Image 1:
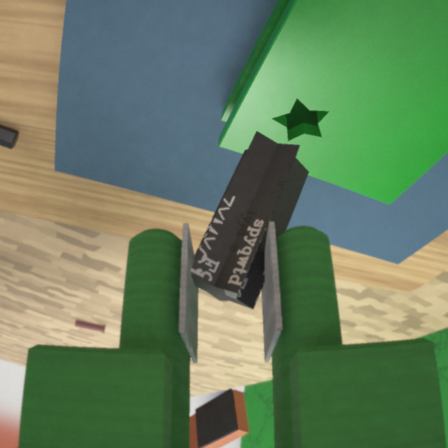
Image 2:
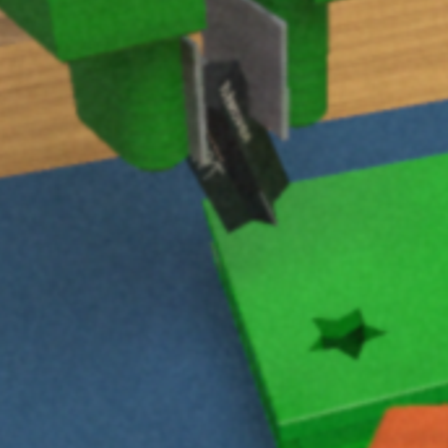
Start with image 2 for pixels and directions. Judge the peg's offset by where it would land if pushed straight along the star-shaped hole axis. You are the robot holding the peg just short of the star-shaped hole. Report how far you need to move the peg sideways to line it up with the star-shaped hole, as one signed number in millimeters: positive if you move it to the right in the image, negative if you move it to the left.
+15 mm

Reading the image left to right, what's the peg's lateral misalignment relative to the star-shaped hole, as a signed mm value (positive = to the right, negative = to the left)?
-15 mm

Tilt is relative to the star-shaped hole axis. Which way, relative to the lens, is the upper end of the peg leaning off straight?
Toward the lens

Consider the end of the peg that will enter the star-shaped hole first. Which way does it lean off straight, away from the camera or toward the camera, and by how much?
Away from the camera, 21°

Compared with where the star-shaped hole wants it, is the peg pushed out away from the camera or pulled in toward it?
Pushed out

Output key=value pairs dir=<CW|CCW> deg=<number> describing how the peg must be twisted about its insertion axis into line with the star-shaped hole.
dir=CW deg=21

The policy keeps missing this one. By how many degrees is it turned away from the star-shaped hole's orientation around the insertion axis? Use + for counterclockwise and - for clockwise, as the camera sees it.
21°

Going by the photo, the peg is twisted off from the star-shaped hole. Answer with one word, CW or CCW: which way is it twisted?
CCW

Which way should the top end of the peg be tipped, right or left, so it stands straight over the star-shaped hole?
It should be tipped right.

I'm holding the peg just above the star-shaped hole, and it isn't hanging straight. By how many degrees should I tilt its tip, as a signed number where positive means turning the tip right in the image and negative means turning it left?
-10°
